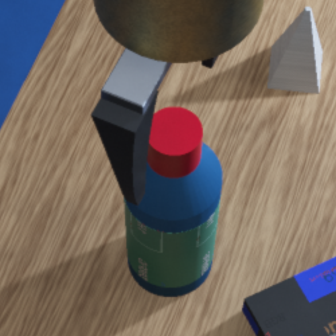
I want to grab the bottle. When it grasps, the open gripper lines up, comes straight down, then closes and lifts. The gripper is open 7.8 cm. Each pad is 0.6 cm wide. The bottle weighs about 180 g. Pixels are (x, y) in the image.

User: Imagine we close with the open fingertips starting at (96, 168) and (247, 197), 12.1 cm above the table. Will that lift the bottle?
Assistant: No
